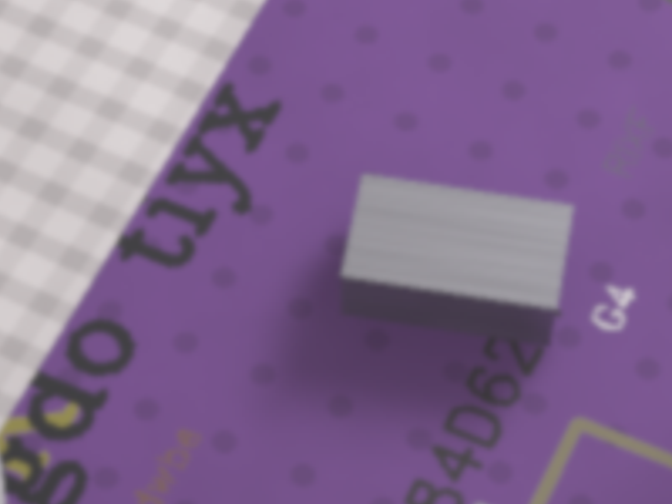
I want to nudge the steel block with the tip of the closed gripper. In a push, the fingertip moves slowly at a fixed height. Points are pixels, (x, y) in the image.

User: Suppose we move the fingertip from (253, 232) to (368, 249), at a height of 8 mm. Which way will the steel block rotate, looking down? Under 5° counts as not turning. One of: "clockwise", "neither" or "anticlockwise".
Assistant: neither
